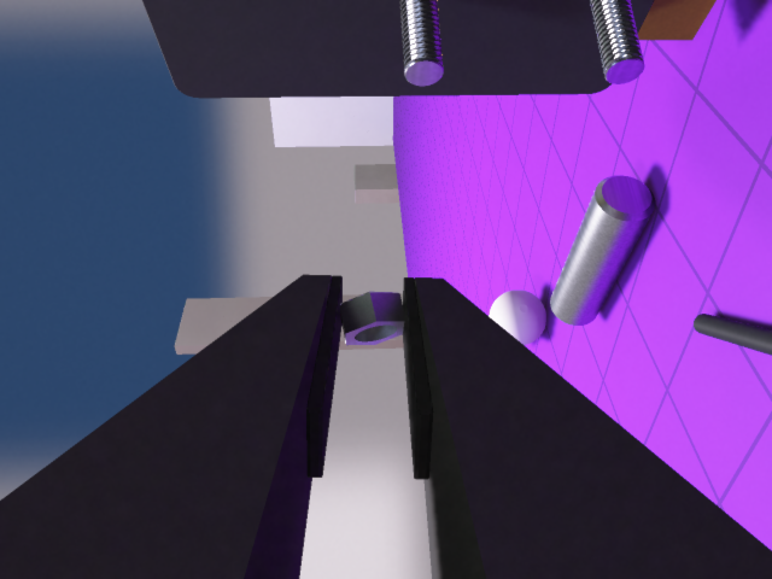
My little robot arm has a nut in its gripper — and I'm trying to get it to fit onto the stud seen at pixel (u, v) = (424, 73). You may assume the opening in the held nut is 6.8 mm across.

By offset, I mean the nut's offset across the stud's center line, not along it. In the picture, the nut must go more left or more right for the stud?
More right
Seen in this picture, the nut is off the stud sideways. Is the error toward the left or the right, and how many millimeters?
Toward the left, 10.1 mm
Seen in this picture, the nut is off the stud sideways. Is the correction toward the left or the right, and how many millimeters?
Toward the right, 10.1 mm
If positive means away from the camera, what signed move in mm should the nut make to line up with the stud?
-19.6 mm
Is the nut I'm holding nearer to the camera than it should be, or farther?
It's farther than it should be.
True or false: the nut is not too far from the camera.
False
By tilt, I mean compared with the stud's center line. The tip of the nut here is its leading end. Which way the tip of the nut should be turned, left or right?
It should be turned to the right.
